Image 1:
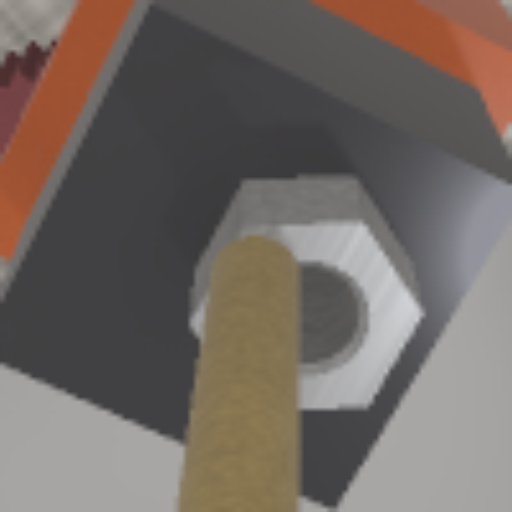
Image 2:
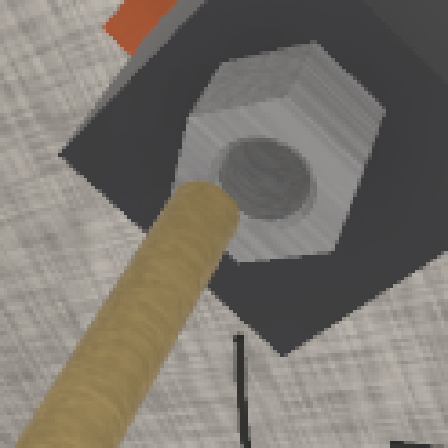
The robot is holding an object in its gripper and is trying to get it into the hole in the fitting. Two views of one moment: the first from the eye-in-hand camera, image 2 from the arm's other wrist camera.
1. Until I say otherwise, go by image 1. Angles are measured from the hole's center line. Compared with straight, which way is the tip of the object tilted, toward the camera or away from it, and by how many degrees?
Away from the camera, 2°

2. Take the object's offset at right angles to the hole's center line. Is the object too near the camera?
Yes

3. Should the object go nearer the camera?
No

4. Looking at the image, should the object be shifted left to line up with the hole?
No

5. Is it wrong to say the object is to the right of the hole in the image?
Yes

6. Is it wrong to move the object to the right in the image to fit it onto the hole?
No
